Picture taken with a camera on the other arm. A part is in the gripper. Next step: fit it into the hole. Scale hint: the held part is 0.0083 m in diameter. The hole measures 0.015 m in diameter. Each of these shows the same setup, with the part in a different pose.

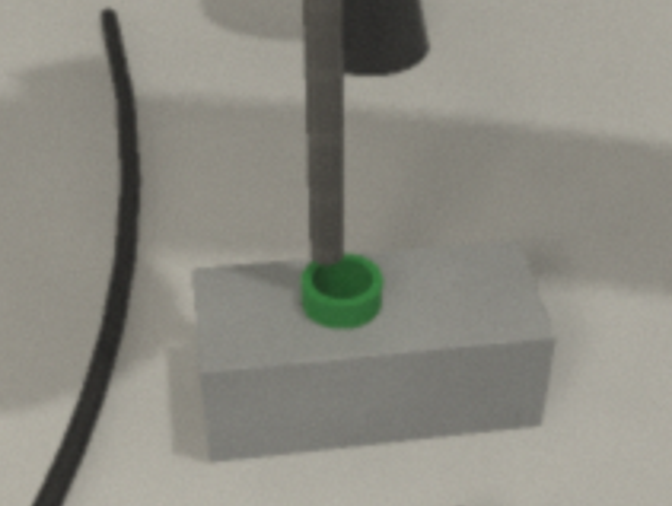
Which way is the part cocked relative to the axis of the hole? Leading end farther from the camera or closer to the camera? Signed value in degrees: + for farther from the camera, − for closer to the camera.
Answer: -1.3

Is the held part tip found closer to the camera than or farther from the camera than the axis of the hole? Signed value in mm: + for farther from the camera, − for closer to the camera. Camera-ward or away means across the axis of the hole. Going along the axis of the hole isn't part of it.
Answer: 4.6

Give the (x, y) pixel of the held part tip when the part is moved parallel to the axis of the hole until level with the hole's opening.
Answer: (327, 266)

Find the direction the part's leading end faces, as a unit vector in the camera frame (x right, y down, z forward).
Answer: [-0.03, 0.75, 0.66]

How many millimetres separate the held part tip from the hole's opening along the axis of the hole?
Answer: 3.9 mm

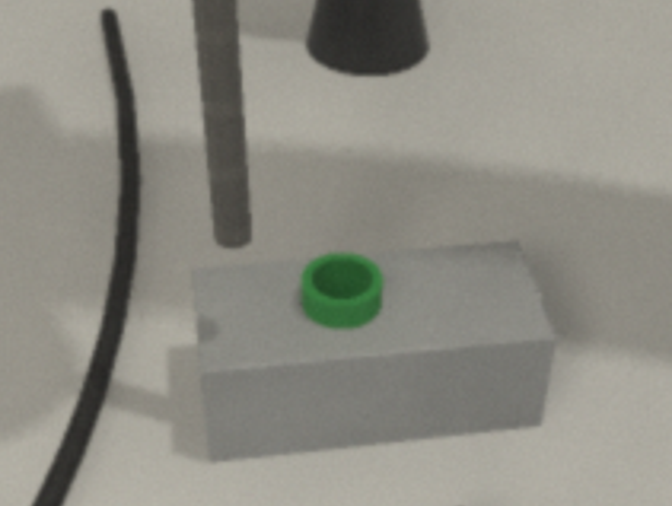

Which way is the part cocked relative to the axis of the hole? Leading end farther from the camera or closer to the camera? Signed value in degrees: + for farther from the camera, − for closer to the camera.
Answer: 0.0

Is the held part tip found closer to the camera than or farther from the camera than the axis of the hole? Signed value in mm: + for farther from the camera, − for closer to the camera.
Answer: -12.3

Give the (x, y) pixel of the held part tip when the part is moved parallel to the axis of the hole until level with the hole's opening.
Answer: (239, 316)

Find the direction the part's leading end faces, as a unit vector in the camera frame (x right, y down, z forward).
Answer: [-0.03, 0.74, 0.68]

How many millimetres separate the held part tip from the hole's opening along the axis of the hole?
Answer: 24.1 mm

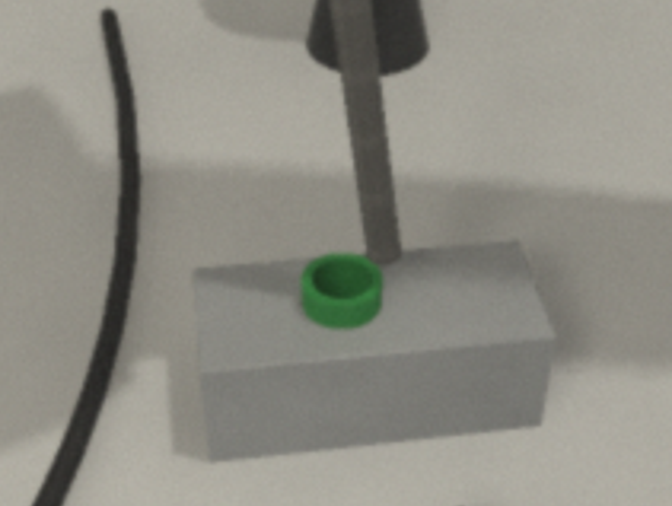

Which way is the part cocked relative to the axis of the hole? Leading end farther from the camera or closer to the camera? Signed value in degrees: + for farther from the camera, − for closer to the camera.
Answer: 0.8

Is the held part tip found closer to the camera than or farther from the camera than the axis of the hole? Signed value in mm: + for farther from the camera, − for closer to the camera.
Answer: -0.4

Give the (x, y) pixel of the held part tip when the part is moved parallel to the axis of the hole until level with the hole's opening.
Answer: (383, 280)

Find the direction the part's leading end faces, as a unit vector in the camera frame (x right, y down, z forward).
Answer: [0.09, 0.72, 0.69]

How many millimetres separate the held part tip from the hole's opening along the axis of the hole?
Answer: 8.3 mm

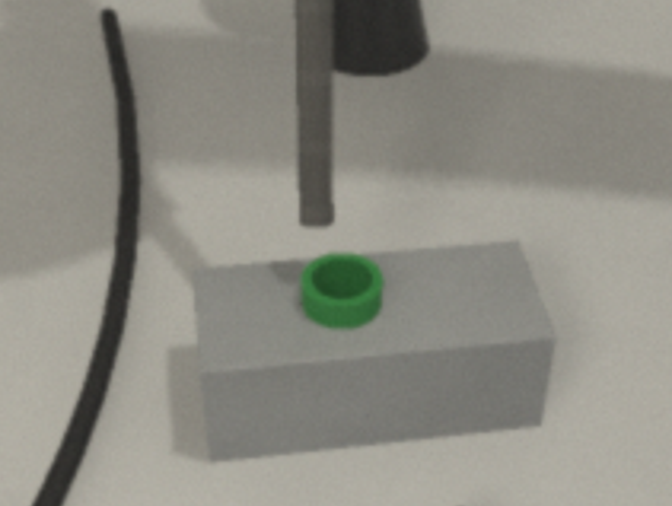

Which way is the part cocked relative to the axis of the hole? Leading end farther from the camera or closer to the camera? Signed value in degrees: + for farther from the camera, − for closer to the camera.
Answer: -19.8

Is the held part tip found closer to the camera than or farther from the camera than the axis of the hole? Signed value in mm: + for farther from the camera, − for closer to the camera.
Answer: 7.5

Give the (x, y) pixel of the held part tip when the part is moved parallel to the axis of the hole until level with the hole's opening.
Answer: (317, 258)

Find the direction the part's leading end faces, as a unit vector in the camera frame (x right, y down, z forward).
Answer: [-0.02, 0.92, 0.39]

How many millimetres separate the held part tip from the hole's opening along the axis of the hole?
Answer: 11.5 mm

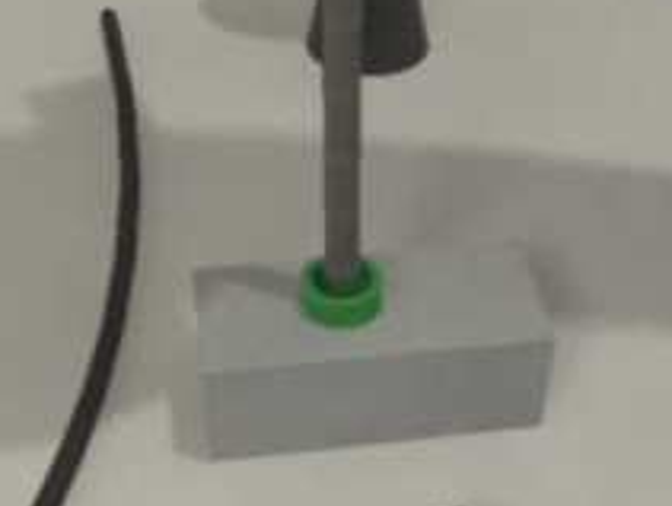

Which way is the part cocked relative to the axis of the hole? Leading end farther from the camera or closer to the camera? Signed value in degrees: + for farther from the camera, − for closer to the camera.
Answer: 0.0

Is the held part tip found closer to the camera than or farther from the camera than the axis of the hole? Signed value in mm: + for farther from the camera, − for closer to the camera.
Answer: 0.0

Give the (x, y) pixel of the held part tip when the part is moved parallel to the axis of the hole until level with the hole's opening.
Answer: (342, 278)

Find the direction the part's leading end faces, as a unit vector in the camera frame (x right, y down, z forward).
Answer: [-0.03, 0.74, 0.68]

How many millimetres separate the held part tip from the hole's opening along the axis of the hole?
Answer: 2.8 mm

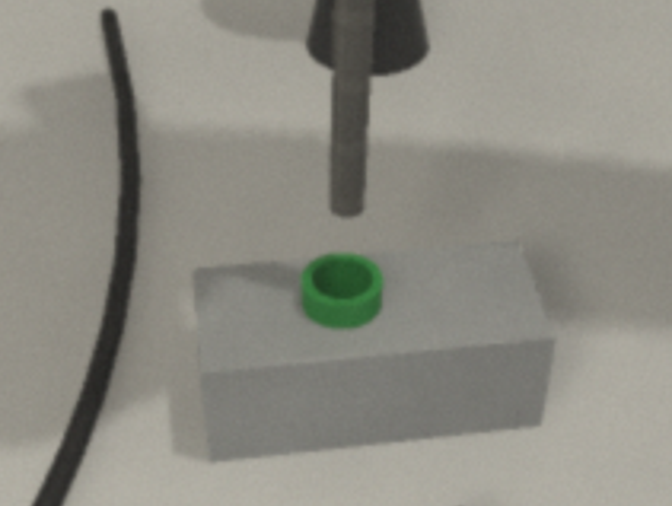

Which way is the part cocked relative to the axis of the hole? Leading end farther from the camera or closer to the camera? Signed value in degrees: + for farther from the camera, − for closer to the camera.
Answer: 1.6

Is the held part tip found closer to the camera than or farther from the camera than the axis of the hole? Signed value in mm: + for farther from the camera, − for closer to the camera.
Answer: 3.0

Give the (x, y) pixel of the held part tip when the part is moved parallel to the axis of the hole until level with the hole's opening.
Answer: (346, 270)

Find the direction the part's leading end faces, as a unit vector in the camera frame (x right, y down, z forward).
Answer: [-0.06, 0.72, 0.70]

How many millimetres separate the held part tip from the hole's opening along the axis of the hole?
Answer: 19.8 mm

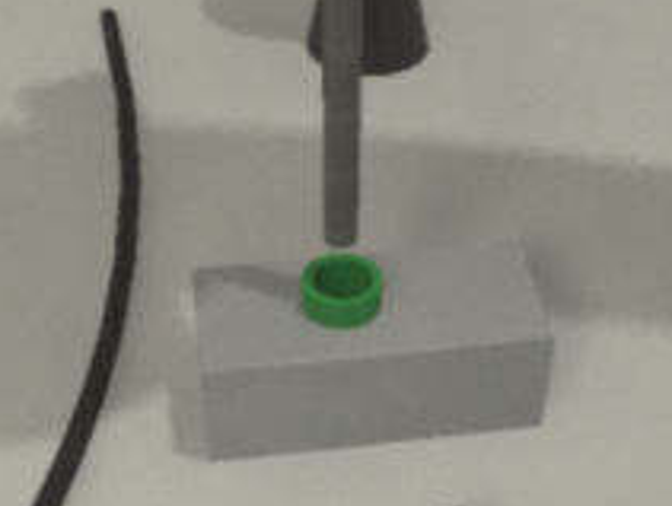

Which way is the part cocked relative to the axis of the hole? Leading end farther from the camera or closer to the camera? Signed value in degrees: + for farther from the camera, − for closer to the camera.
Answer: 0.2

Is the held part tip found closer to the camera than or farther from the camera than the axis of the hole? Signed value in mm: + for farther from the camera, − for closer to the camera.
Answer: -0.2

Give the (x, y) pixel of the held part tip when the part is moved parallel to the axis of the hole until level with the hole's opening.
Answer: (340, 279)

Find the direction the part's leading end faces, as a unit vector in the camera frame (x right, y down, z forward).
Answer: [-0.04, 0.73, 0.68]

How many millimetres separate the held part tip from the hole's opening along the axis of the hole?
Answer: 13.1 mm

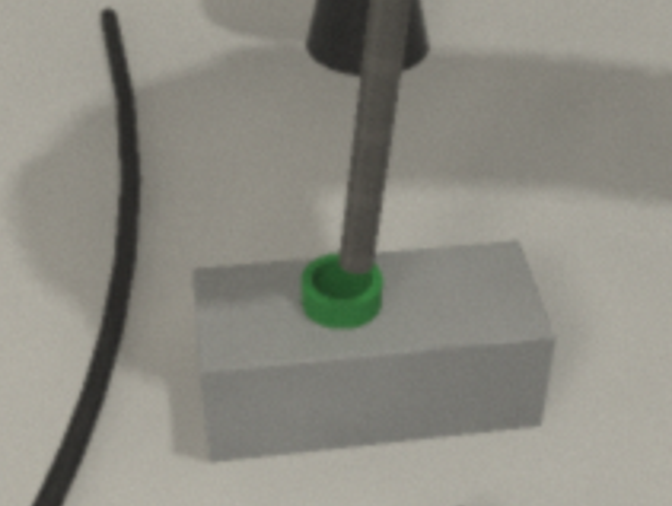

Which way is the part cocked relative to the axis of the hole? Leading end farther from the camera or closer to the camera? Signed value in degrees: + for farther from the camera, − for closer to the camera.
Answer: -5.2

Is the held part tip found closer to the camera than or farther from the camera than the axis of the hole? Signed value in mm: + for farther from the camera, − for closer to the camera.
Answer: -7.3

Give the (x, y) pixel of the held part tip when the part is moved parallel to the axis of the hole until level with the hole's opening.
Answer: (355, 298)

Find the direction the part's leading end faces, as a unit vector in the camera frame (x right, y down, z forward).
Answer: [-0.13, 0.79, 0.60]

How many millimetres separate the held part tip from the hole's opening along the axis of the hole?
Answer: 11.3 mm
